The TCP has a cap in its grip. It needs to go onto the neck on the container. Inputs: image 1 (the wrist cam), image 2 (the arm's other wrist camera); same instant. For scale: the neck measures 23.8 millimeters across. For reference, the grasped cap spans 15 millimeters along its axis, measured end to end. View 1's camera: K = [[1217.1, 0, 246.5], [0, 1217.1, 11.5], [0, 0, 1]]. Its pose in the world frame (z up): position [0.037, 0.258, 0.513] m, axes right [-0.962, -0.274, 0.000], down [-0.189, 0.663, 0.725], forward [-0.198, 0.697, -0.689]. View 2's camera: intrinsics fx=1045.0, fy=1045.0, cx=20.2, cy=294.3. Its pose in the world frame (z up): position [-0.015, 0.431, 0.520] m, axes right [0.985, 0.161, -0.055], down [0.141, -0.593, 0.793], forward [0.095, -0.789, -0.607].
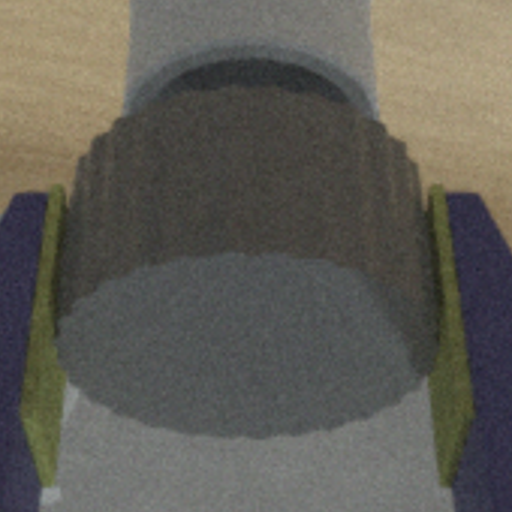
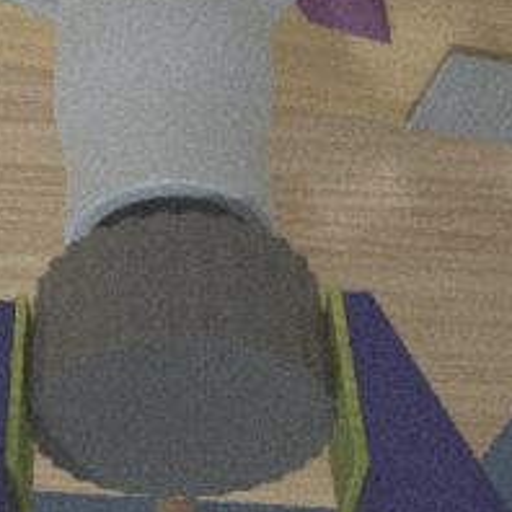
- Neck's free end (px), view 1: (250, 127)
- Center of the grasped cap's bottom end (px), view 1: (246, 197)
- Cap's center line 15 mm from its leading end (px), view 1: (246, 353)
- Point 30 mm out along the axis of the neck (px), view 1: (251, 443)
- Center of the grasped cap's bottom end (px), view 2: (174, 307)
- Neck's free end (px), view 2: (168, 254)
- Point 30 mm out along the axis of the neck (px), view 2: (178, 495)
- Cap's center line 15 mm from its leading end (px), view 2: (179, 426)
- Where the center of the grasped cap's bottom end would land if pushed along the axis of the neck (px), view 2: (172, 253)
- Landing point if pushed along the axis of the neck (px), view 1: (246, 129)

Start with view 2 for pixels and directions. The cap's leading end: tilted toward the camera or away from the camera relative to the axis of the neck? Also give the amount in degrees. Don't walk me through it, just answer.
0°
